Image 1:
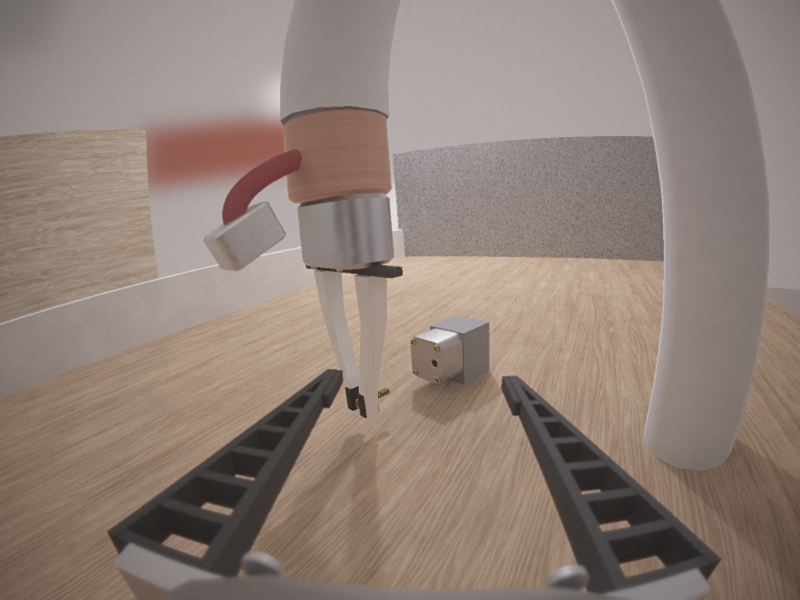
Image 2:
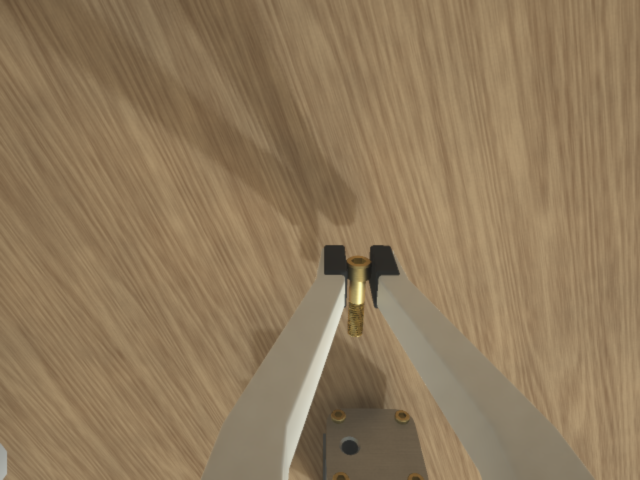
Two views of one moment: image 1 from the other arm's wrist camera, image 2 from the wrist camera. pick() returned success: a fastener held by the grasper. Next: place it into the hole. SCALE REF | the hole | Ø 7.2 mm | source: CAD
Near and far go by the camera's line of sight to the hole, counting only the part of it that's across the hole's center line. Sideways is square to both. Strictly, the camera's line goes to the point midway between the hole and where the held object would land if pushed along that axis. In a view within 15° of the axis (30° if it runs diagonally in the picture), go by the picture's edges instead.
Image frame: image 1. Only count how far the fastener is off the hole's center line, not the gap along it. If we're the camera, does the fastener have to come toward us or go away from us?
toward us

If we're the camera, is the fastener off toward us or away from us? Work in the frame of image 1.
away from us

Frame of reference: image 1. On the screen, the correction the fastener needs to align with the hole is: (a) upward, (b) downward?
(a) upward

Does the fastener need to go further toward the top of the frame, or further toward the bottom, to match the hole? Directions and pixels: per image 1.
Further toward the top
